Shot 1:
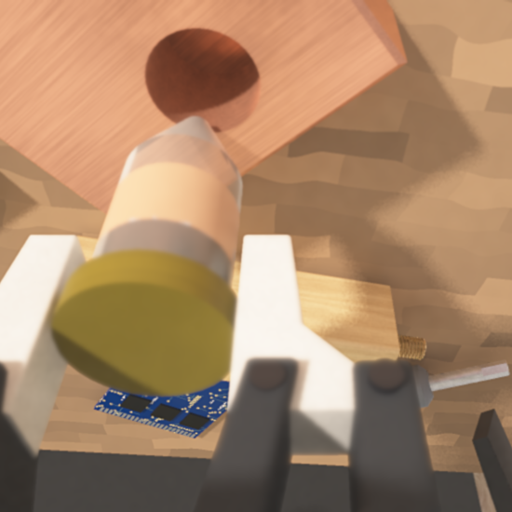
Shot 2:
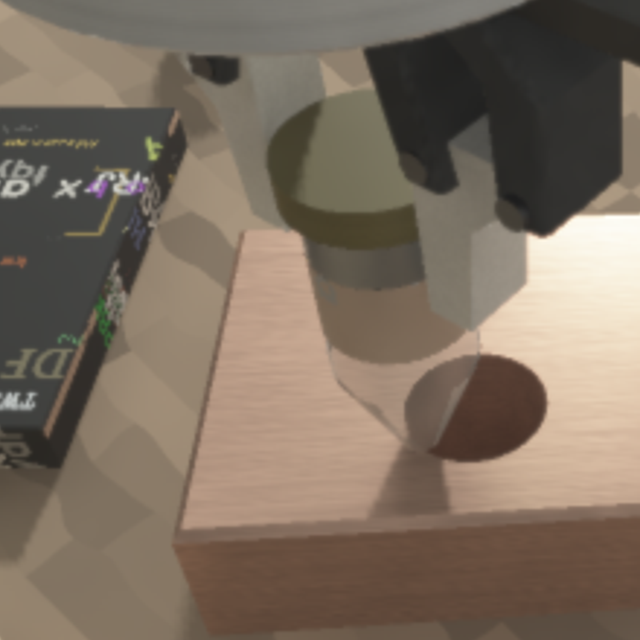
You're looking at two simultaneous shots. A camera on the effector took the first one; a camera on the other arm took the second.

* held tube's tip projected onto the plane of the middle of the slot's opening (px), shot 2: x=421, y=439
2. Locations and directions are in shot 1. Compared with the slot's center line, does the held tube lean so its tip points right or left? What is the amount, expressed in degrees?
1.0 deg right
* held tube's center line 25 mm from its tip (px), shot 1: x=180, y=198
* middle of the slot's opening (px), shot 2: x=476, y=406
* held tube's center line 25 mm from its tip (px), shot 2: x=402, y=330
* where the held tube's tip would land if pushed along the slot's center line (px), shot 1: x=196, y=127
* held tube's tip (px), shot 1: x=196, y=127
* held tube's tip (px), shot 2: x=421, y=438
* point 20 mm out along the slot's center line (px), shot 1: x=192, y=139
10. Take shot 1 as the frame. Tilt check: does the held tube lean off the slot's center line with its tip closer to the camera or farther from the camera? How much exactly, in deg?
1.0 deg farther
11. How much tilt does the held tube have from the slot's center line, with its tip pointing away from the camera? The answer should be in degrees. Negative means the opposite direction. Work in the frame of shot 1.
1.0
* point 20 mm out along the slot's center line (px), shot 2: x=464, y=323
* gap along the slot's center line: 0.000 m
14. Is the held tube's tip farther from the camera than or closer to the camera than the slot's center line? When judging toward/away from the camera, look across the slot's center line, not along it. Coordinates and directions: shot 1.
farther
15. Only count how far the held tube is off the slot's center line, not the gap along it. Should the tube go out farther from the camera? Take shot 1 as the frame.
No
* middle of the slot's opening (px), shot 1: x=203, y=84
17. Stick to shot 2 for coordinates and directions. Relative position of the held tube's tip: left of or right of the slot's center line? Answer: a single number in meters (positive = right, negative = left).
-0.010
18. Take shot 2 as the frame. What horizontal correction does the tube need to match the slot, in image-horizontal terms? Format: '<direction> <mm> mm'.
right 10 mm
